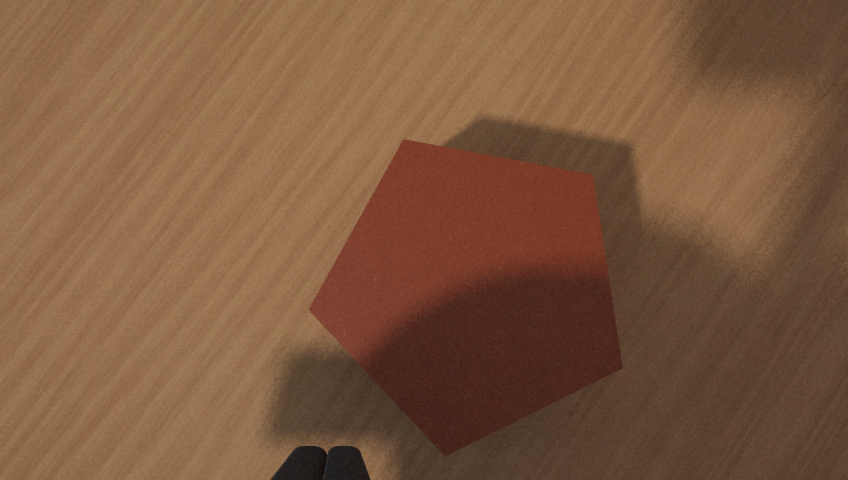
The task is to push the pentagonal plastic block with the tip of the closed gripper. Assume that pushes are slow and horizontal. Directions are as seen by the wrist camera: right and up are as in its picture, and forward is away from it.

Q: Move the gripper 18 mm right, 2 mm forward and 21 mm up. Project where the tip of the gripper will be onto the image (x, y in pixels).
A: (429, 339)

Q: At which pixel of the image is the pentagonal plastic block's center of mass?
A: (467, 287)

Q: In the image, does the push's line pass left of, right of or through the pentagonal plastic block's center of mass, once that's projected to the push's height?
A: Through it

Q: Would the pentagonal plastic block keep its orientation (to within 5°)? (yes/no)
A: yes
